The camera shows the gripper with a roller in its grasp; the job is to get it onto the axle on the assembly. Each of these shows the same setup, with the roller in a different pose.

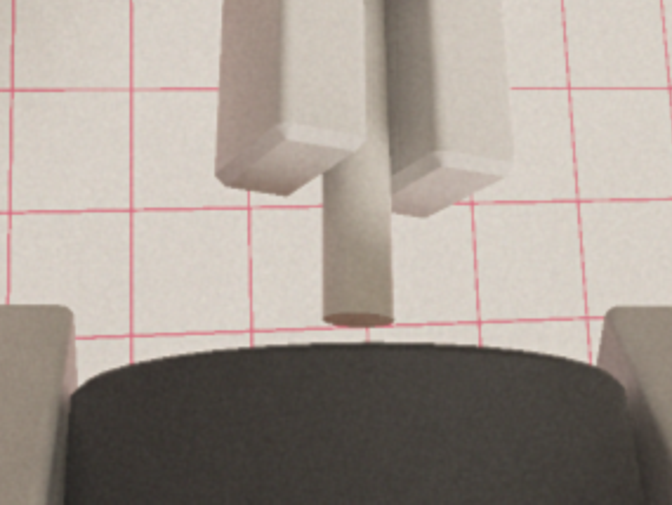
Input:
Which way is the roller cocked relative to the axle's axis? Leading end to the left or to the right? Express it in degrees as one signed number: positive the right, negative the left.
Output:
-2.6

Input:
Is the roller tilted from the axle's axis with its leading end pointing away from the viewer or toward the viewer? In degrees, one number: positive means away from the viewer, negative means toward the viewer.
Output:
0.3

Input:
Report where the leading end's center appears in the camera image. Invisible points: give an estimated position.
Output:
(341, 395)

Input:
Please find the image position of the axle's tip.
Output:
(357, 320)

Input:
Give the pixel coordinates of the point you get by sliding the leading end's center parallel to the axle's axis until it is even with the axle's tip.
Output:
(341, 322)

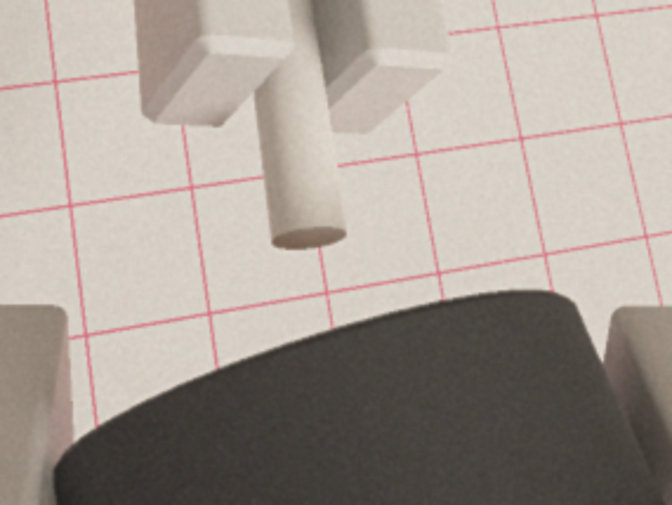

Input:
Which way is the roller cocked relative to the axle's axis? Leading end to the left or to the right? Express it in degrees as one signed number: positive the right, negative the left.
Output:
-10.7

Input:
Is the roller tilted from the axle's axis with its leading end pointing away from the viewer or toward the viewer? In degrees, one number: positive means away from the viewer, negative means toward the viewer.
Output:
0.1

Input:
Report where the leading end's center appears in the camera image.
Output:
(315, 391)

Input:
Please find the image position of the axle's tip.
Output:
(309, 238)

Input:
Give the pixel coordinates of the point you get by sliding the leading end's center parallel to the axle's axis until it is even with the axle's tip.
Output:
(300, 273)

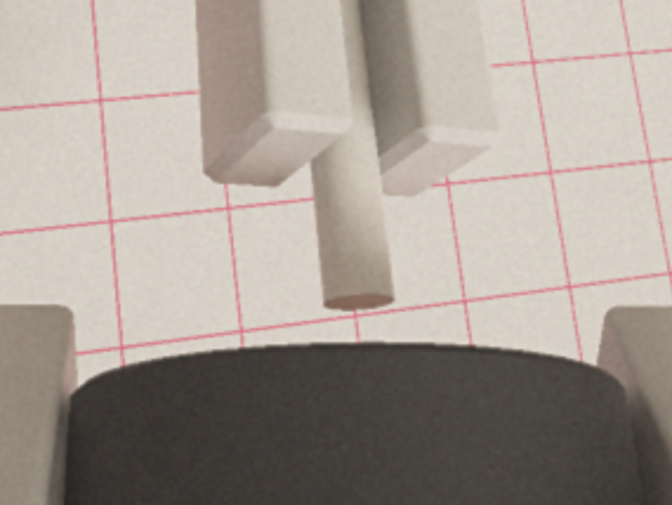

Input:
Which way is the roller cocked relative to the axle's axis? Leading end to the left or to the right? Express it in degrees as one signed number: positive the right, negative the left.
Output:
2.7

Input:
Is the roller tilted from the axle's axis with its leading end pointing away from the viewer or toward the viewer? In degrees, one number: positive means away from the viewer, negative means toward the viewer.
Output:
0.4

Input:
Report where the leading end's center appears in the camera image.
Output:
(341, 395)

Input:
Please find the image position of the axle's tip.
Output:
(359, 302)

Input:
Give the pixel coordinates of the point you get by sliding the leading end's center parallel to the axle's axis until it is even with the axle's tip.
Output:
(333, 308)

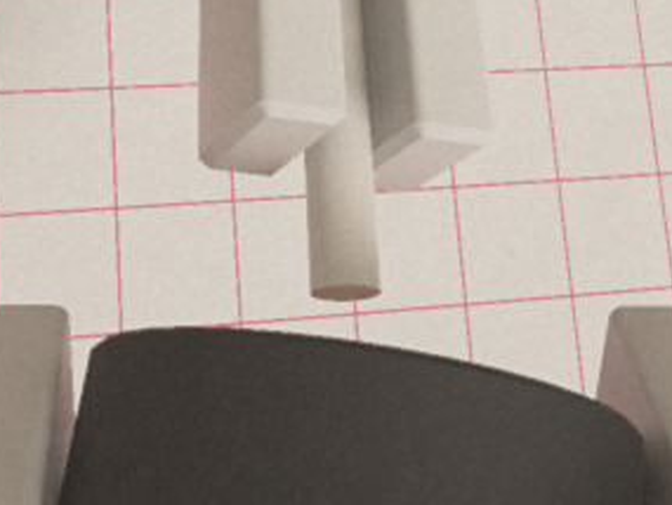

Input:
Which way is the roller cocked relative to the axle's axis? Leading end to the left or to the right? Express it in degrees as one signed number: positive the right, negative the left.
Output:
9.4

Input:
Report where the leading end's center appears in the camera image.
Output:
(356, 395)

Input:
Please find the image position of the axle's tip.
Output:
(345, 293)

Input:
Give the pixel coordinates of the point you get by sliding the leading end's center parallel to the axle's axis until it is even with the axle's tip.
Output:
(350, 296)

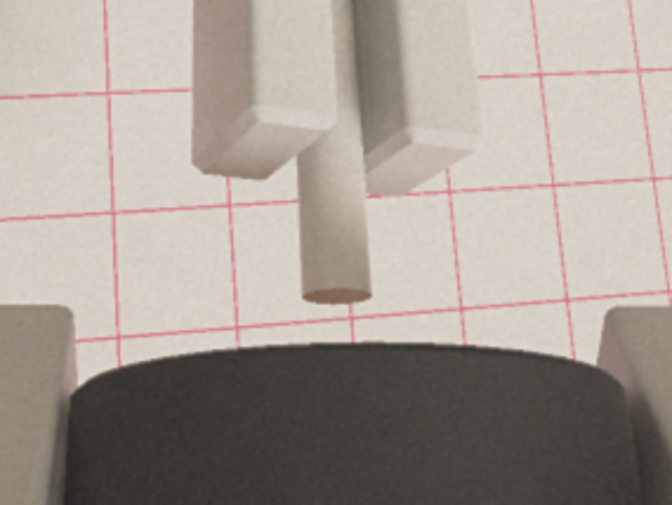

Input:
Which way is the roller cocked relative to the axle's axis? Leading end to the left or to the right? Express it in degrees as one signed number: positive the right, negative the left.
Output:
0.0

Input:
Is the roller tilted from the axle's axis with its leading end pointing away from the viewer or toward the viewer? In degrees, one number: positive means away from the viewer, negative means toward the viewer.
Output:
0.0

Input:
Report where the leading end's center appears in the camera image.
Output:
(341, 395)

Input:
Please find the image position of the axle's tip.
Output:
(336, 296)

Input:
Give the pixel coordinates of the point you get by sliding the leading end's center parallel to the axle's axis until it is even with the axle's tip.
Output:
(336, 296)

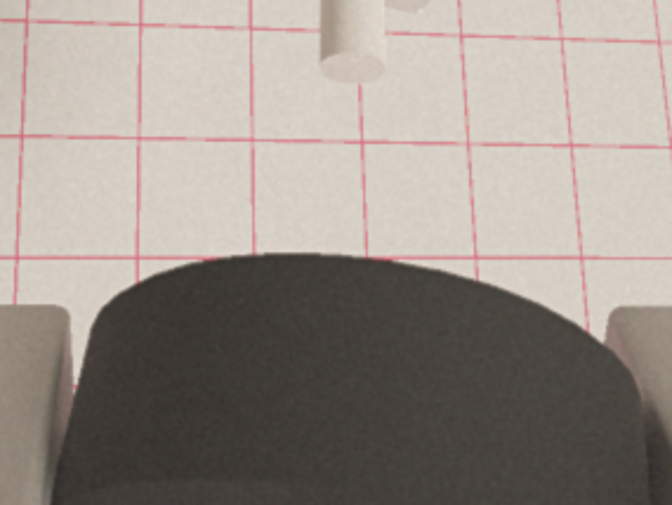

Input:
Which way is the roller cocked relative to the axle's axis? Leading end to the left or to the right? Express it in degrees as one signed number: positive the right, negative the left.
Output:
5.0

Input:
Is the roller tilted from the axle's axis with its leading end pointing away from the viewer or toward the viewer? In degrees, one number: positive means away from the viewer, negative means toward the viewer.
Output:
8.1

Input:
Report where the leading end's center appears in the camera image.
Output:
(355, 380)

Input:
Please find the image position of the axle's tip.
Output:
(352, 68)

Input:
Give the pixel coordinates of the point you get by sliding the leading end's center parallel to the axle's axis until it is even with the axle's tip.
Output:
(352, 92)

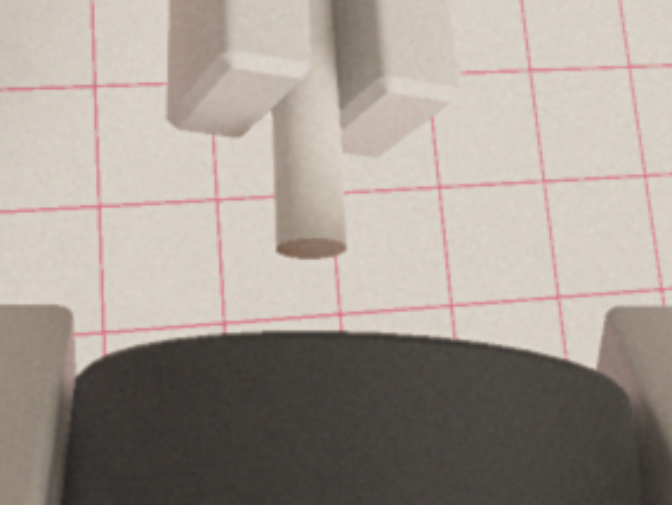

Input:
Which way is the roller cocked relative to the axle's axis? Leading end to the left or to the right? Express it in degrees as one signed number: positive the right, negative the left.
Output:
2.9

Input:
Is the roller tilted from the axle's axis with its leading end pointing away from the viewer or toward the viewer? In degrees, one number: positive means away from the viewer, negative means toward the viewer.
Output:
0.0

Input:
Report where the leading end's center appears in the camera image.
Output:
(345, 393)

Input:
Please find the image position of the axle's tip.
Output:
(311, 249)

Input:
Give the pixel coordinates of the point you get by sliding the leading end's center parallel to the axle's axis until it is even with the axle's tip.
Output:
(338, 261)

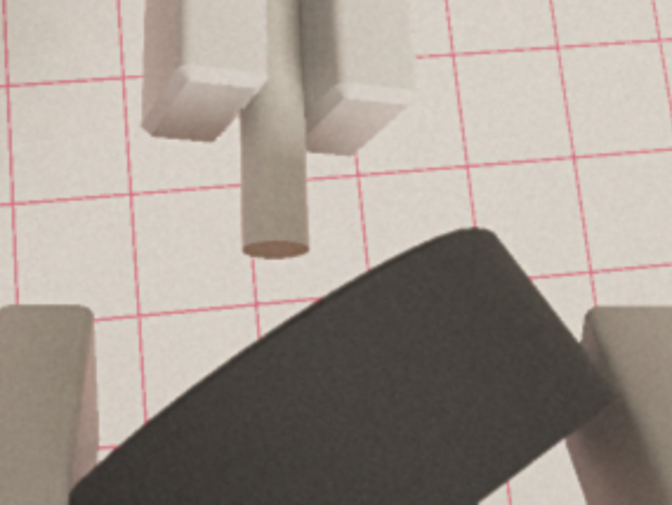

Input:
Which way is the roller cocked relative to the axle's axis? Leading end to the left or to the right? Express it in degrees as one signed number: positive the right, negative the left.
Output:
-32.2

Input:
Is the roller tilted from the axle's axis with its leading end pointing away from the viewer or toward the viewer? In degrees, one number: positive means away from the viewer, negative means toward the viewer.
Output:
0.4

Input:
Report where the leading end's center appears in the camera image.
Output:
(273, 387)

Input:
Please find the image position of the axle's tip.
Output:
(275, 250)

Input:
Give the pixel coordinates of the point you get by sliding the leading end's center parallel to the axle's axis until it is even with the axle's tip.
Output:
(269, 246)
